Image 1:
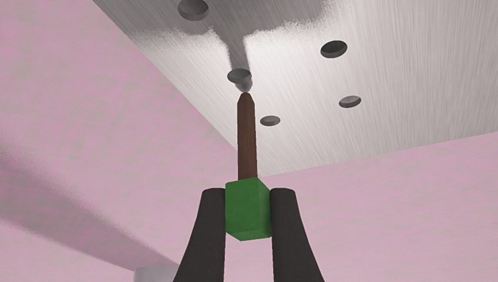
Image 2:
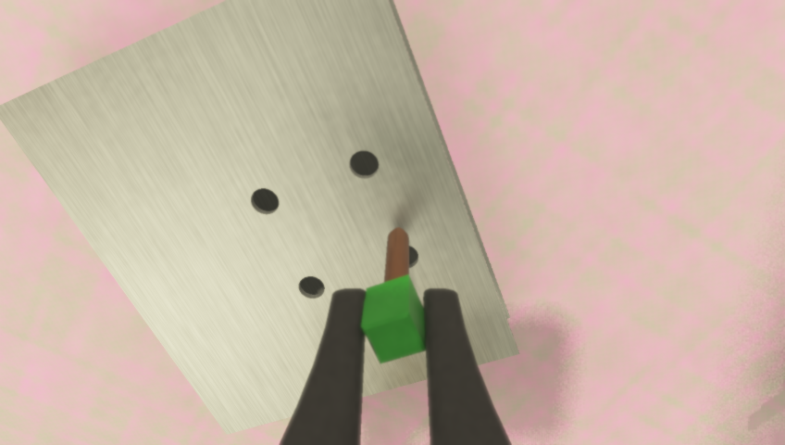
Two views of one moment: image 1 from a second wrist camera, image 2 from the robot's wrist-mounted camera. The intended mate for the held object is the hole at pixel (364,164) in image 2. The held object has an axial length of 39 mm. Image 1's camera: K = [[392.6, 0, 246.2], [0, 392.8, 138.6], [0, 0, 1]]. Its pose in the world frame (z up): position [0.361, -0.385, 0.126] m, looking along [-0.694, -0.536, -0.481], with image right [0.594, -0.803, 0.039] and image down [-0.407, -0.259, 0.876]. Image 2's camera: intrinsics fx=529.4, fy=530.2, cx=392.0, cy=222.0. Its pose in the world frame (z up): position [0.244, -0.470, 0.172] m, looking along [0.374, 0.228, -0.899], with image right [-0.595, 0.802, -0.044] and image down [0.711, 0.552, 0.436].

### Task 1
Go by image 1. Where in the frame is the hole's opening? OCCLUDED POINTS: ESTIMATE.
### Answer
[270, 121]
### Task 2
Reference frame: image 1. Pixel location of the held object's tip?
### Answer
[245, 95]
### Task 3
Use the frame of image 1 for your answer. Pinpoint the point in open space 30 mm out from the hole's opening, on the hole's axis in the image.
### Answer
[277, 213]
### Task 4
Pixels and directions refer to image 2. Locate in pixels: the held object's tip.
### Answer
[398, 232]
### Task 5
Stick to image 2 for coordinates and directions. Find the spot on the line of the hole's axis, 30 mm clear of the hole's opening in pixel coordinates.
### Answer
[347, 224]
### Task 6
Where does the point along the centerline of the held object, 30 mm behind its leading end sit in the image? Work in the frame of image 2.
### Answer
[395, 308]
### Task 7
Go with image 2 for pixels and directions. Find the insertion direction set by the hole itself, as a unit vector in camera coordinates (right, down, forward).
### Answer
[0.04, -0.44, 0.90]
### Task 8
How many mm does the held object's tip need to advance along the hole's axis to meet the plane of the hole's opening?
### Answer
1.2 mm
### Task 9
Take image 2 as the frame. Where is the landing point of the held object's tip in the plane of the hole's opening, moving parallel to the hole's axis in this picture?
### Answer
[398, 230]
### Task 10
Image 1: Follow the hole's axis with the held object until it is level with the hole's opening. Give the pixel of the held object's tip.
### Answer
[245, 91]
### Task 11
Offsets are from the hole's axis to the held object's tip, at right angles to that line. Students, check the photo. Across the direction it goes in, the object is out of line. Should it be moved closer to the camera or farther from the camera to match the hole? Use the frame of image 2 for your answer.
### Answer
Closer
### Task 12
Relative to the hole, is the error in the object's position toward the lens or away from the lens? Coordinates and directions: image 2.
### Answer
Away from the lens
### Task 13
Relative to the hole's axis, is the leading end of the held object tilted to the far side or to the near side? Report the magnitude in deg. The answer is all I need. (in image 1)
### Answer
0°
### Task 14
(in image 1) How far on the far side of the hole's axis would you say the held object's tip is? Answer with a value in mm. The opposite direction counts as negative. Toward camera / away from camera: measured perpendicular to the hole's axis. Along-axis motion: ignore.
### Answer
-16.4
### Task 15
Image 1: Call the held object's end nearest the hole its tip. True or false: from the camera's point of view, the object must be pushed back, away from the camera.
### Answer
True
